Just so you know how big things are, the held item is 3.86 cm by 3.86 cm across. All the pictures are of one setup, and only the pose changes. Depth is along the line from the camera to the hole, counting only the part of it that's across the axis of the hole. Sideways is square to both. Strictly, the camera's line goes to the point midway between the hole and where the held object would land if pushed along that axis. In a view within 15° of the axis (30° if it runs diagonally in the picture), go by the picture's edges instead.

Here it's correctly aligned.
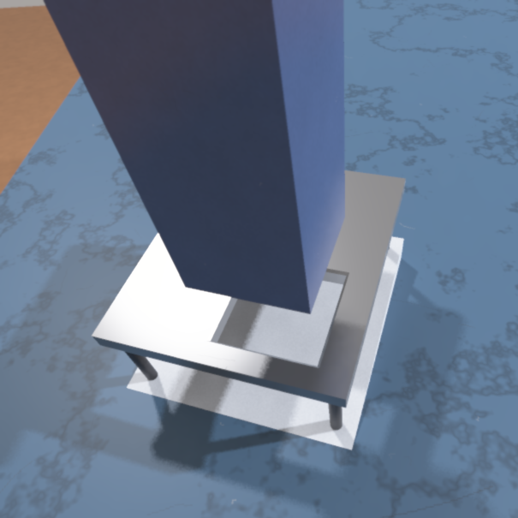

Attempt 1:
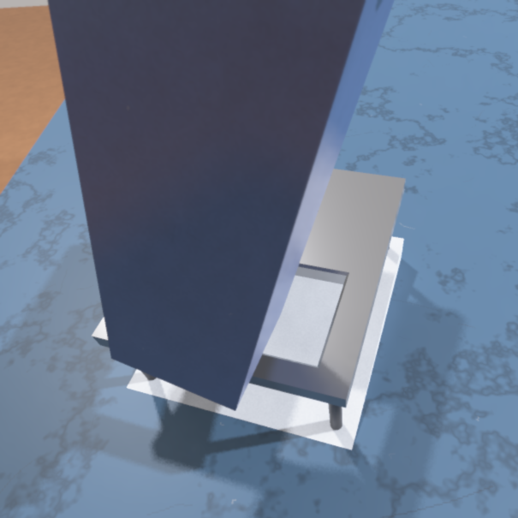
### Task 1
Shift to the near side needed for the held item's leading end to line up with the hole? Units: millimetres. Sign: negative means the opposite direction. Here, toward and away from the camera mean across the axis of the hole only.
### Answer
-10.9
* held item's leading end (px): (203, 334)

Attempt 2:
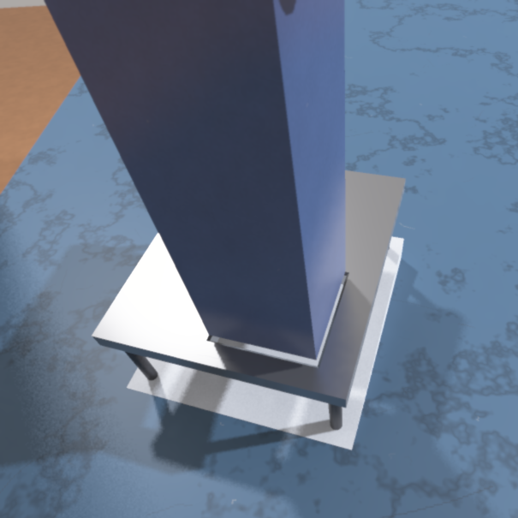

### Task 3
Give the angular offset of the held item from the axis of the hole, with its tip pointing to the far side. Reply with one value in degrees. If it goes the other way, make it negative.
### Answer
0

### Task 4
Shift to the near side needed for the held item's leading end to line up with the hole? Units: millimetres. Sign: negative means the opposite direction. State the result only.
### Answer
-0.1
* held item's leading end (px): (279, 301)

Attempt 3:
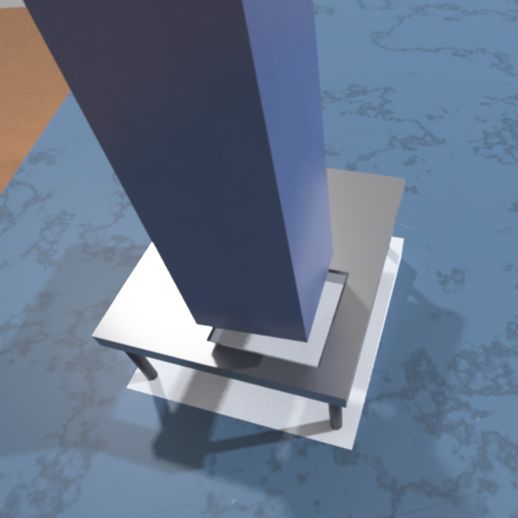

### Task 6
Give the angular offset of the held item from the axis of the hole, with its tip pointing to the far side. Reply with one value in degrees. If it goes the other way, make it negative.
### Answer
-2

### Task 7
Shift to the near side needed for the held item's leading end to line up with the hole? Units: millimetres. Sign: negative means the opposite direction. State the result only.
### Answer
2.9
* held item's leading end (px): (267, 287)

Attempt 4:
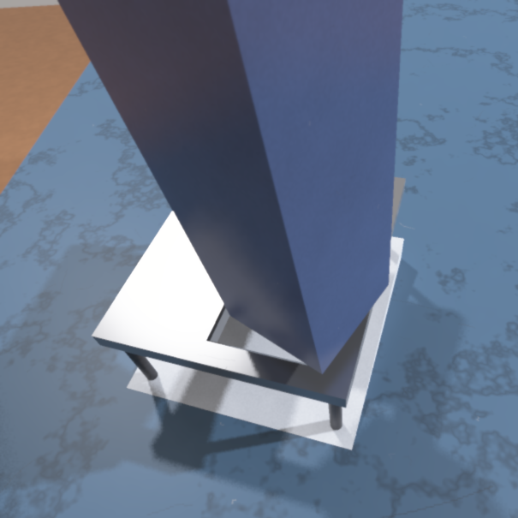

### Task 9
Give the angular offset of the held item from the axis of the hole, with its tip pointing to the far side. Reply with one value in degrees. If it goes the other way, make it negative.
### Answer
3

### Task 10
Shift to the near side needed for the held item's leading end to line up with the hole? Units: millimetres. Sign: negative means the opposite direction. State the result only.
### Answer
-6.3
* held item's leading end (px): (308, 300)

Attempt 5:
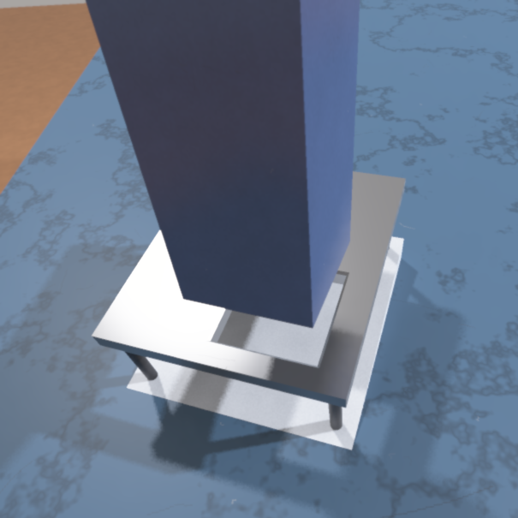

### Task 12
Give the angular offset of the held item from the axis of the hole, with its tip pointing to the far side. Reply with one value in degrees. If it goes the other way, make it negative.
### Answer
-9

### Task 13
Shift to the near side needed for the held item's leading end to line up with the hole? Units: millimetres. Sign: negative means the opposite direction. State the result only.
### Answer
-6.6
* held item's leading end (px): (271, 268)

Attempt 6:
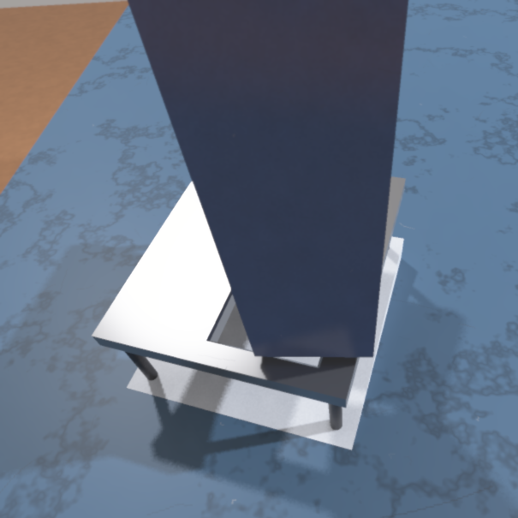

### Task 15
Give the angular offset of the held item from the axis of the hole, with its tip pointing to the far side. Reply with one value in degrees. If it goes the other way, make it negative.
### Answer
0

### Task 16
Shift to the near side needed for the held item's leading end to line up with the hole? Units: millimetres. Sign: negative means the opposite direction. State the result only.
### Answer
-5.7
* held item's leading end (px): (315, 307)

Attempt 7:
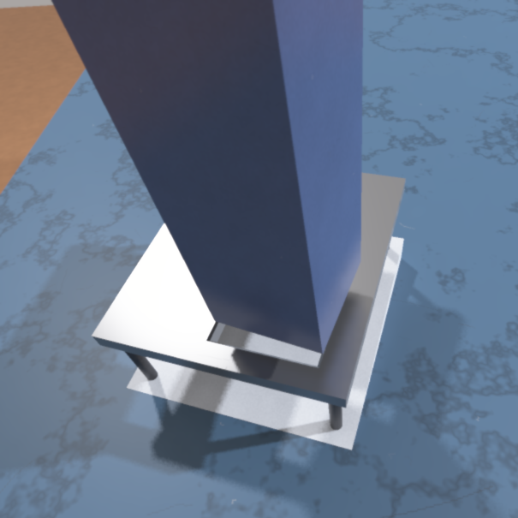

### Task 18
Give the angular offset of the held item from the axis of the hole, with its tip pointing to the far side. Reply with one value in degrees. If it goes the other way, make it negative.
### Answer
1

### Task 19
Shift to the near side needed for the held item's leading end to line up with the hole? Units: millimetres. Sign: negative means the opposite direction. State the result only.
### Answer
-1.4
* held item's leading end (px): (289, 290)
